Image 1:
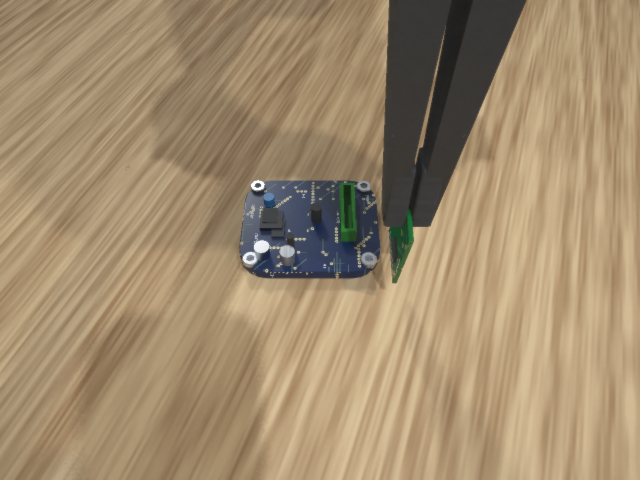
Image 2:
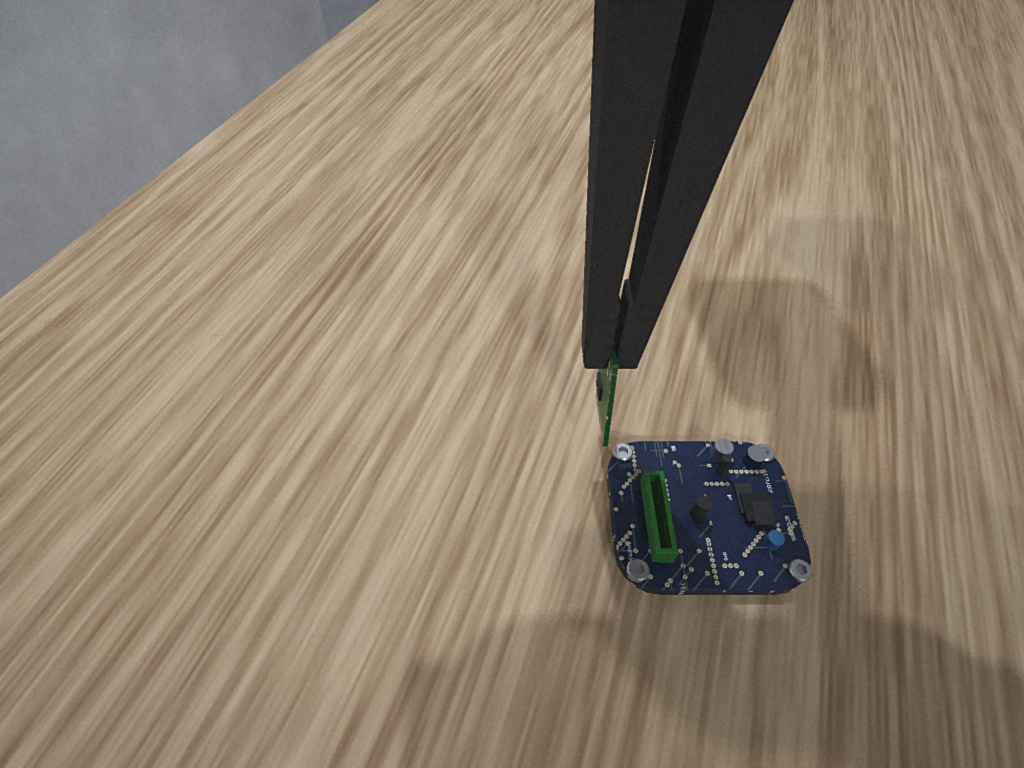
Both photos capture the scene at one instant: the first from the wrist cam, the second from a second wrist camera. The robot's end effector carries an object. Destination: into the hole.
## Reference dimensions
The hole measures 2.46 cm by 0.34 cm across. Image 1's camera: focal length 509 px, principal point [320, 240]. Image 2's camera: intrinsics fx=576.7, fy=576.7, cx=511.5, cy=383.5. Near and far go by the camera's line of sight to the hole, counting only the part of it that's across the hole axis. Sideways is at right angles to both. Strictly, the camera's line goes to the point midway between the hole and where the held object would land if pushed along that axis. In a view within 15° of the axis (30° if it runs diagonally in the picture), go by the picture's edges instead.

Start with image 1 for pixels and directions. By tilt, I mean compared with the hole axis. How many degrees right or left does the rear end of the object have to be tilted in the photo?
3° left.

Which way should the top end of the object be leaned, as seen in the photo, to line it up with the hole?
Left

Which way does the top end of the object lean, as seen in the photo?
Right

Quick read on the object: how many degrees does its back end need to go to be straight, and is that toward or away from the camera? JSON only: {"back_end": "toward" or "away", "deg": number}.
{"back_end": "away", "deg": 9}

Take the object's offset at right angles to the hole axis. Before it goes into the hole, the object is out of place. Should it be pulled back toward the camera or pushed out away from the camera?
Pushed out

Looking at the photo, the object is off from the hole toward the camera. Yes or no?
Yes

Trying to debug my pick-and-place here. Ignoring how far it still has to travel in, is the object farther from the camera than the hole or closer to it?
Closer

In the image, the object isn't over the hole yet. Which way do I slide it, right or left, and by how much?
Left, 20.3 mm
